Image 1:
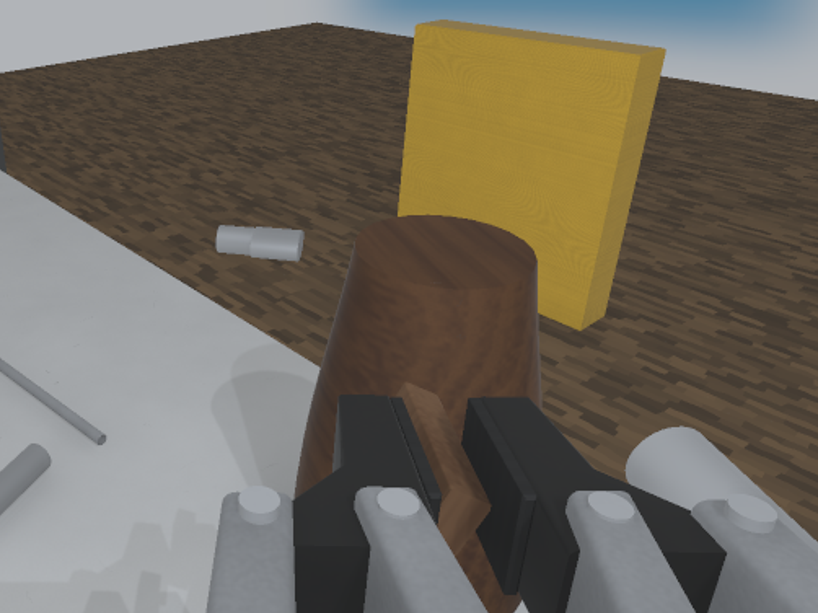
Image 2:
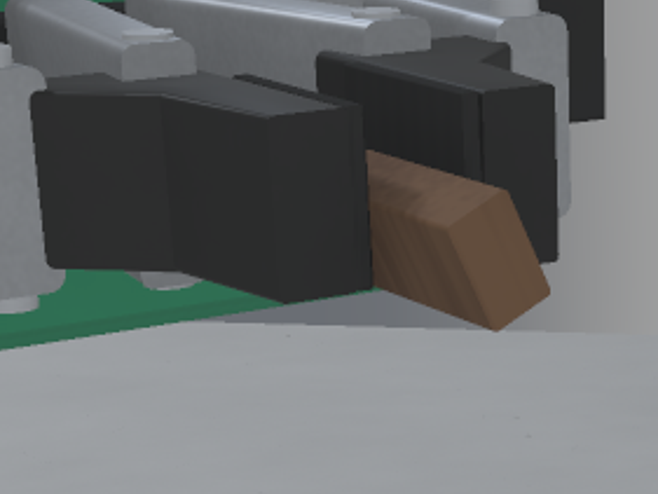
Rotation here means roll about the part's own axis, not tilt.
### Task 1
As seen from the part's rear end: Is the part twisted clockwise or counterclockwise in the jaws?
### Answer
Clockwise

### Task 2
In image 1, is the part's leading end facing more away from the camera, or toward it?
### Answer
Away
